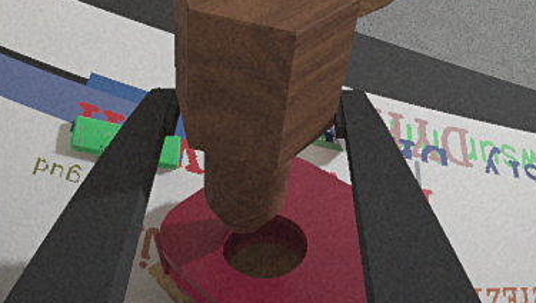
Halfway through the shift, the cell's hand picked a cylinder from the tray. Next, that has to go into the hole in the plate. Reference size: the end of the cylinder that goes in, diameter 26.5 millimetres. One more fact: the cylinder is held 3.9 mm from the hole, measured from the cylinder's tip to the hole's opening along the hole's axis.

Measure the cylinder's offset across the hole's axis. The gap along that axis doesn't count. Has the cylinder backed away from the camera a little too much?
Yes
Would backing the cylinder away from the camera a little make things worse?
Yes
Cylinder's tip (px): (242, 218)
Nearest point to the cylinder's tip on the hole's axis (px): (264, 237)
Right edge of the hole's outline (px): (307, 241)
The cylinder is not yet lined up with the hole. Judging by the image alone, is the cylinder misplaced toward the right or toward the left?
Toward the left
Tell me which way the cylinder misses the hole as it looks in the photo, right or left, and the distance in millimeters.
Left, 7 millimeters
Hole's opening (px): (264, 244)
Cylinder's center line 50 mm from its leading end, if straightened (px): (233, 107)
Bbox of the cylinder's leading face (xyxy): [224, 203, 261, 233]
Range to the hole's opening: 18.2 cm
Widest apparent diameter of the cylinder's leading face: 37 px
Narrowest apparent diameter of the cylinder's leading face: 30 px
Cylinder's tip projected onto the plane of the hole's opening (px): (243, 225)
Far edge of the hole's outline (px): (261, 213)
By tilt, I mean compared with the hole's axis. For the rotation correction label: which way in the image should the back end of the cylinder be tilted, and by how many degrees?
Left, 5.5°
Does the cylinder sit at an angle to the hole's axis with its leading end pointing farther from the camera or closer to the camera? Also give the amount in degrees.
Farther, 6.3°
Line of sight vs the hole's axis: 37.0°
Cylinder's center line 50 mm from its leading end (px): (251, 120)
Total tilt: 8.3°
